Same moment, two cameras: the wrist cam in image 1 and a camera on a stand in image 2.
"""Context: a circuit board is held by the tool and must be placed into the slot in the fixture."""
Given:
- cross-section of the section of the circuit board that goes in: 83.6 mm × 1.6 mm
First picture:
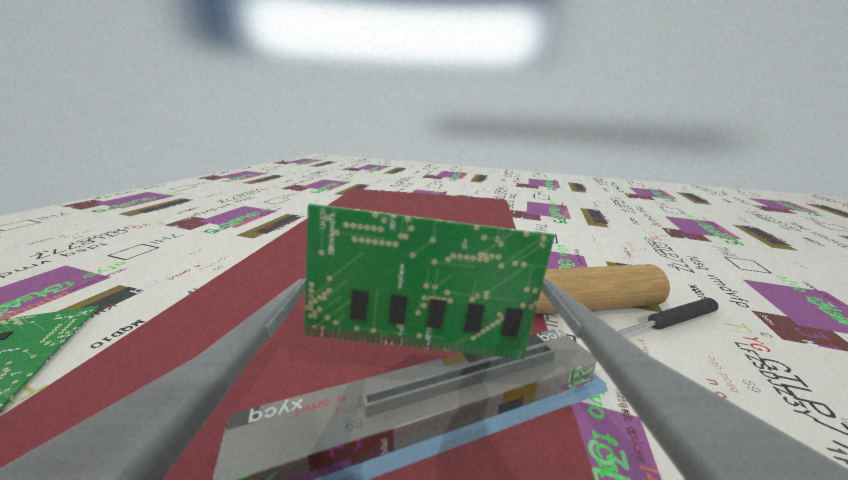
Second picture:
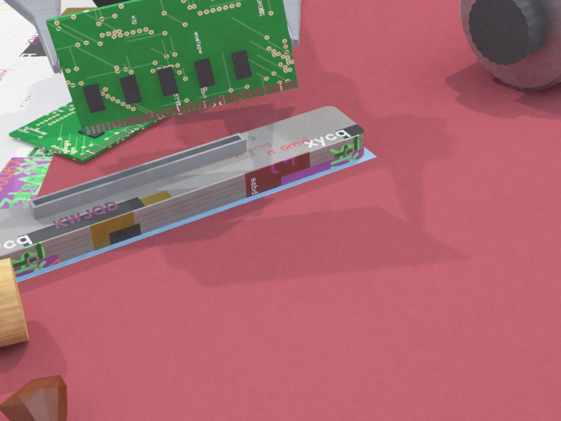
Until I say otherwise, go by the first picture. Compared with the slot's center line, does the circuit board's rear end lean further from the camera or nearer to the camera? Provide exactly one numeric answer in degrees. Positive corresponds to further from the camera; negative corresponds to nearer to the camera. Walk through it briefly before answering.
If it were straight, the circuit board would be seen about 52° from end-on
It's seen about 55° from end-on
Its rear end leans 55 - 52 = 3° further from the camera, so its leading end points nearer to the camera
So: 3
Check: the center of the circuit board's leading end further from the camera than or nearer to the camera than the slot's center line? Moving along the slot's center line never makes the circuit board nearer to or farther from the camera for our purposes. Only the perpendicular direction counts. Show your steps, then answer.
The first picture: leading end at [415, 346], slot at [467, 370]
The second picture: leading end at [191, 110], slot at [140, 168]
Let g be the gap along the axis, d the offset away from the first picture's camera, and s the offset to the right in the first picture
s ≈ -21.2 mm
In the first picture it looks 6.2 mm out along the axis: 0.75 g + 0.66 d + 0.06 s = 6.2
In the second picture it looks 19.4 mm out along the axis: 0.85 g - 0.53 d + 0.05 s = 19.4
Solving: g = 18.2 mm, d = -9.4 mm
So: nearer
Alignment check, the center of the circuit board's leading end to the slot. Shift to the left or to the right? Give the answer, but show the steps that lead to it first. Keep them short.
Leading end at [415, 346], slot at [467, 370]
Gap along the axis ≈ 18.3 mm
Pushed straight in, it lands at [415, 384]
Its miss has a component of 51.5 px to the left
Scale that way ≈ 2.43 px/mm
Offset = 51.5 / 2.43 = 21.2 mm
So: right
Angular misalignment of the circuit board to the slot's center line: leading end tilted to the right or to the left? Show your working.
Leading end at [415, 346]
30 mm back along its center line: [425, 273]
If it were straight, that would be at [414, 275]
The difference has a component of 10.6 px to the right
At about 2.83 px/mm, that's 10.6 / 2.83 = 3.7 mm
Its rear end leans asin(3.7 / 30) = 7° that way, so its leading end points to the left
So: left
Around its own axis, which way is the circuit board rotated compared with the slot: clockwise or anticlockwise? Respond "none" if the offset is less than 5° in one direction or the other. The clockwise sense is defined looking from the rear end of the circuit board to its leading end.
clockwise
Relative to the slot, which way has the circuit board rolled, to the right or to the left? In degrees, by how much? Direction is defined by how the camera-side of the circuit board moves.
21° left
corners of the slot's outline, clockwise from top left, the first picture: [366, 395], [545, 345], [551, 349], [368, 403]
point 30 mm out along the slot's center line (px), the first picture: [471, 308]
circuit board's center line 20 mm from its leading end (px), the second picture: [180, 66]
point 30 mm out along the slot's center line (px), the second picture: [131, 100]
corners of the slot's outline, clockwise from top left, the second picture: [32, 201], [237, 135], [241, 139], [35, 205]
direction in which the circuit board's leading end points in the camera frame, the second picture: [0.16, 0.77, 0.62]
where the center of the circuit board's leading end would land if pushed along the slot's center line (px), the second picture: [195, 151]
